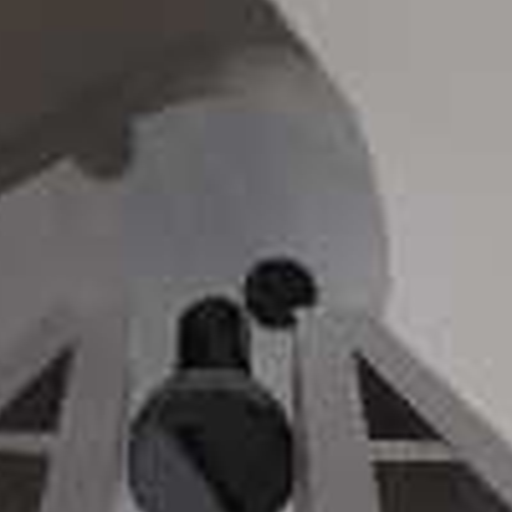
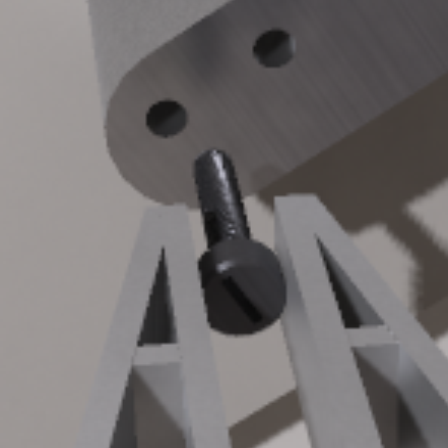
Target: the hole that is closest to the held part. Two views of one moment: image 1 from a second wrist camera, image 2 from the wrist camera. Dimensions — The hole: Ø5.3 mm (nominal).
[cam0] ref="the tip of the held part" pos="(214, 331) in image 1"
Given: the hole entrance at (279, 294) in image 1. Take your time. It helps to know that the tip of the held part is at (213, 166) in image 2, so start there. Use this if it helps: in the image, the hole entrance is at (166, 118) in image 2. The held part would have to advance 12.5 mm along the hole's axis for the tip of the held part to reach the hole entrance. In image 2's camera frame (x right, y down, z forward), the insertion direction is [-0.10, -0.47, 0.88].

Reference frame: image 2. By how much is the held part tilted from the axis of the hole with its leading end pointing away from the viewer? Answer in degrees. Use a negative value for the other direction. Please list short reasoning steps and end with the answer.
If it were straight, the held part would be seen about 31° from end-on
It's seen about 28° from end-on
Its rear end leans 31 - 28 = 3° toward the viewer, so its leading end points away from the viewer
So: 3
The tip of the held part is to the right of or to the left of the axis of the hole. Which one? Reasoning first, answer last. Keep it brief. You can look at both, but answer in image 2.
Leading end at (213, 166), hole at (166, 118)
Gap along the axis ≈ 12.5 mm
Pushed straight in, it lands at (200, 116)
Its miss has a component of 34.0 px to the right
Scale that way ≈ 7.98 px/mm
Offset = 34.0 / 7.98 = 4.3 mm
So: right
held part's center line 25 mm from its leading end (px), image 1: (211, 446)
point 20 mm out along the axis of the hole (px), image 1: (279, 360)
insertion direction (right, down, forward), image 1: [0.02, -0.15, 0.99]
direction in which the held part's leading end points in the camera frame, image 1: [0.00, -0.20, 0.98]
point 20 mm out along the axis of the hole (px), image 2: (183, 202)
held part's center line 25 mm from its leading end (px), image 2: (237, 277)
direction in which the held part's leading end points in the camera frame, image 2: [-0.08, -0.43, 0.90]
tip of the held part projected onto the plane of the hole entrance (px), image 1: (218, 291)
